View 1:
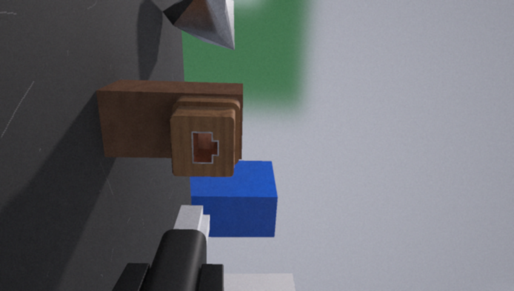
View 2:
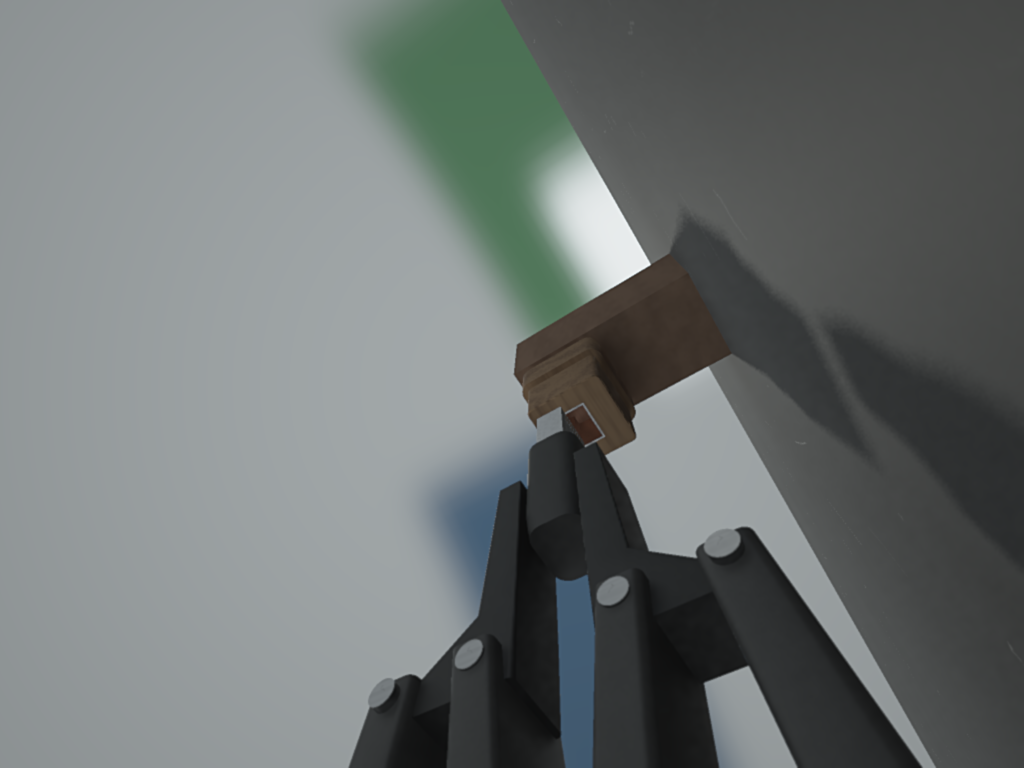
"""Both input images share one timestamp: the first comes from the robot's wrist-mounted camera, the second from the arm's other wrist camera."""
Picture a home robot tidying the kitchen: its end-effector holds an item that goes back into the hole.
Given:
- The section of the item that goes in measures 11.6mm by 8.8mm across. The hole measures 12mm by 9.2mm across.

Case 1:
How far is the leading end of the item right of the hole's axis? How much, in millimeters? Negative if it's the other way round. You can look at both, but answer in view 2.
-6

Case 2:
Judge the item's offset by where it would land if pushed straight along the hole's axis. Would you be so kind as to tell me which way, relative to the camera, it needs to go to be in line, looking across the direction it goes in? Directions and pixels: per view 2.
Away from the camera

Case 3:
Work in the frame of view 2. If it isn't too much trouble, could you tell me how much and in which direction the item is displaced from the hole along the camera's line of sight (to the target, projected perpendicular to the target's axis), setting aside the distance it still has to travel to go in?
14 mm toward the camera

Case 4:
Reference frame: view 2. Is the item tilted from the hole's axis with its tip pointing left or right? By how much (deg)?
0°

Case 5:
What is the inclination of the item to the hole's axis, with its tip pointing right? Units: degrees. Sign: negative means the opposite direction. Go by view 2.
0

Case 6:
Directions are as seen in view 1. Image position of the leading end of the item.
(192,220)

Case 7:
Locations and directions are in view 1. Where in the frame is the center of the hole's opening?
(202,147)

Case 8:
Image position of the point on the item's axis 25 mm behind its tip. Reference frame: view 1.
(178,276)

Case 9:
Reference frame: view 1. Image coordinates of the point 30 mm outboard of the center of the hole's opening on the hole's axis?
(191,183)

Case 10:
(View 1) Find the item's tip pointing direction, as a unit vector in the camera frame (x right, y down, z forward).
[-0.05, -0.35, 0.94]

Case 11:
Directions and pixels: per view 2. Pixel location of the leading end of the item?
(560,430)

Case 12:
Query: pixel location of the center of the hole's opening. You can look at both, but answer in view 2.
(582,426)

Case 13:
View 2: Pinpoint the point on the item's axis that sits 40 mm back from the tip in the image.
(567,531)

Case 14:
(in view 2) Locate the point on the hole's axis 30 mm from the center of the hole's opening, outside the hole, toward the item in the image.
(590,481)

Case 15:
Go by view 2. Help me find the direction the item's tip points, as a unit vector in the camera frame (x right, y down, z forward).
[0.04, -0.40, 0.92]

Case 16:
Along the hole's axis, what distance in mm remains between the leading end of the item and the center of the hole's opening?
27 mm

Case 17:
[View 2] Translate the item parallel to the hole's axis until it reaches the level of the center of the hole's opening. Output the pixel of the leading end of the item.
(557,386)

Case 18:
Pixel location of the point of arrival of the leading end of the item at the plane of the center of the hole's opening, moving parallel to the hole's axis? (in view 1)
(202,182)
